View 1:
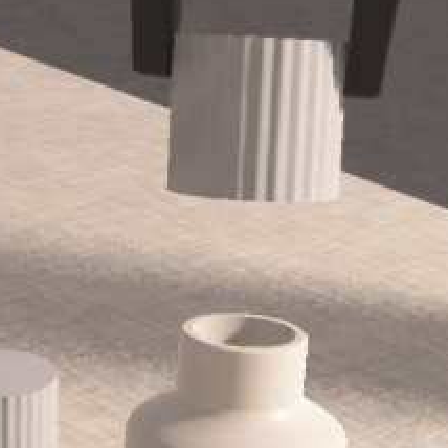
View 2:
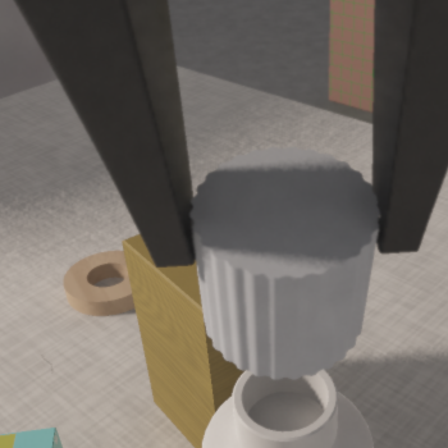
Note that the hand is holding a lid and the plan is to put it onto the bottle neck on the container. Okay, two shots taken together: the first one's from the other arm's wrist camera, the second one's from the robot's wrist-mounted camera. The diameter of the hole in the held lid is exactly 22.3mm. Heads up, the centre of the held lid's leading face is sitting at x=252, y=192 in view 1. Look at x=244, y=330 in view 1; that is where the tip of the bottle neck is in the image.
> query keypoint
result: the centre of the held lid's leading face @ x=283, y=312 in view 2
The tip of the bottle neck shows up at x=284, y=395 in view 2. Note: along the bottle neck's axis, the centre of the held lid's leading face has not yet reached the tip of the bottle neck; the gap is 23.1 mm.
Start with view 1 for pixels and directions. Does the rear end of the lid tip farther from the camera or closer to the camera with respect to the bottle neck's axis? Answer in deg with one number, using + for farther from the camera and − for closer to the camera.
+7
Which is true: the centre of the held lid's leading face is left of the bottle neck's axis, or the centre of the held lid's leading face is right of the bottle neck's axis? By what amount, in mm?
0.4 mm left
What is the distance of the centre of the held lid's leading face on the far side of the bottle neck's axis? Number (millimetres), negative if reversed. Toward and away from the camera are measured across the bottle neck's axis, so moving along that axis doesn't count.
+0.1
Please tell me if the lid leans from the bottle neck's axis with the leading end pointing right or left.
right
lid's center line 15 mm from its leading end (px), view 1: x=257, y=98
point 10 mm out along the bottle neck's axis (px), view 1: x=249, y=272
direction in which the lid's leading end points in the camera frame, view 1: [-0.05, 0.99, 0.16]
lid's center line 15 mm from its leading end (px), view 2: x=284, y=252
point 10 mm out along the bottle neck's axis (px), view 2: x=283, y=361
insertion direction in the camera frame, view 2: [0.04, 0.73, 0.69]
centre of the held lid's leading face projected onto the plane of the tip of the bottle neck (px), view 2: x=287, y=395
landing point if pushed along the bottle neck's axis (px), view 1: x=241, y=330
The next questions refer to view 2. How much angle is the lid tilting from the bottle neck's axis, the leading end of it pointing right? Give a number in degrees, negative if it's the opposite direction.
-2
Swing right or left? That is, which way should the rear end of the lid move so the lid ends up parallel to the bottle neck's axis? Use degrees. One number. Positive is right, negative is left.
-2
